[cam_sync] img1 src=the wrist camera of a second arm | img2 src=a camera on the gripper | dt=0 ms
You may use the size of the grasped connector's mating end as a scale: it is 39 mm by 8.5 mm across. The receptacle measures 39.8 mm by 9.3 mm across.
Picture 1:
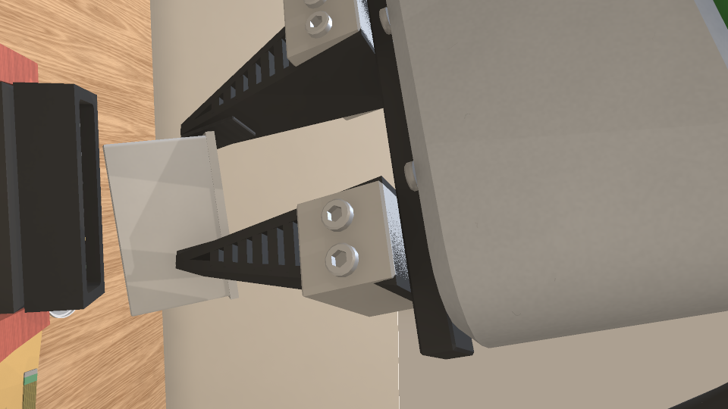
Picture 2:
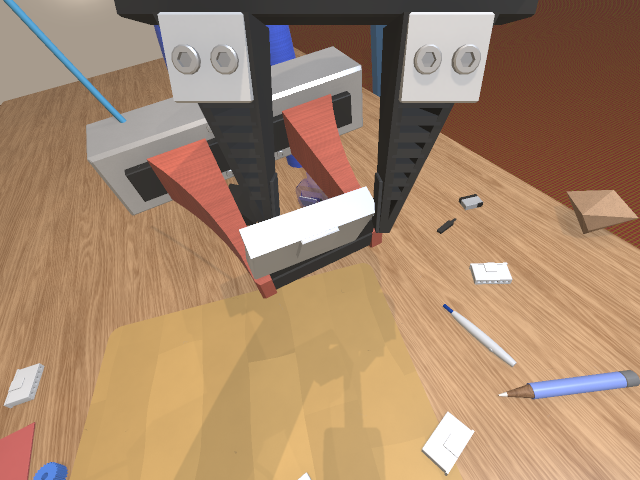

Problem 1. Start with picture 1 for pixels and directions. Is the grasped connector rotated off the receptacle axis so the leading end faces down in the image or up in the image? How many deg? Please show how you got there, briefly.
Leading end at (118,230)
20 mm back along its center line: (208,217)
If it were straight, that would be at (208,228)
The difference has a component of 10.9 px up in the image
At about 4.14 px/mm, that's 10.9 / 4.14 = 2.6 mm
Its rear end leans asin(2.6 / 20) = 7° that way, so its leading end points down in the image
Final answer: down, 7 degrees
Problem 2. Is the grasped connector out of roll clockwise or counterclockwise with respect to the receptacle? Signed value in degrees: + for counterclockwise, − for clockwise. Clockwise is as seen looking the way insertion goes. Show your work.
Across its leading end, its midline runs from (103,146) to (131,313)
Matched to the receptacle, that would run from (103,145) to (131,312)
So it's rolled about 1° clockwise
Final answer: -1
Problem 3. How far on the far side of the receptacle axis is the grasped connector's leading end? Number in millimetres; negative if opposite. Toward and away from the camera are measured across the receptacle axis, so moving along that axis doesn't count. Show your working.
Picture 1: leading end at (118,230), receptacle at (90,196)
Picture 2: leading end at (303,248), receptacle at (315,227)
Let g be the gap along the axis, d the offset away from picture 1's camera, and s the offset downward in picture 1
s ≈ 7.7 mm
In picture 1 it looks 5.3 mm out along the axis: 0.96 g + 0.29 d - 0.01 s = 5.3
In picture 2 it looks -7.2 mm out along the axis: 0.52 g - 0.81 d - 0.27 s = -7.2
Solving: g = 3.1 mm, d = 8.3 mm
Final answer: 8.3
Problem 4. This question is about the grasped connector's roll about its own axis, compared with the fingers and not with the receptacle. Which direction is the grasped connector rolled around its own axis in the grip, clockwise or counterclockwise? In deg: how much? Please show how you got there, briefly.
Across its leading end, its midline runs from (103,146) to (131,313)
Square in the fingers, that would run from (108,156) to (128,313)
So it's rolled about 26° counterclockwise
Final answer: counterclockwise, 26 degrees
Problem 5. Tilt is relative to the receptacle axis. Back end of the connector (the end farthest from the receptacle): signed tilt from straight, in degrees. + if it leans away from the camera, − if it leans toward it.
11°
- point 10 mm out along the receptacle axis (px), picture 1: (141,195)
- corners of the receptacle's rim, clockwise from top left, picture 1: (78,98), (93,104), (101,284), (87,294)
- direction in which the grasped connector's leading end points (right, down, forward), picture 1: [-0.91, 0.15, -0.38]
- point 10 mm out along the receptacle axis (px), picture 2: (313,212)
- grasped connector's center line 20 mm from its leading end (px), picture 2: (311,225)
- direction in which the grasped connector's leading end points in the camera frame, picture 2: [-0.18, 0.37, 0.91]
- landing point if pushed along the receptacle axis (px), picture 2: (303,252)
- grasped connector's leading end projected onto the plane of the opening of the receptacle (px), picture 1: (103,231)
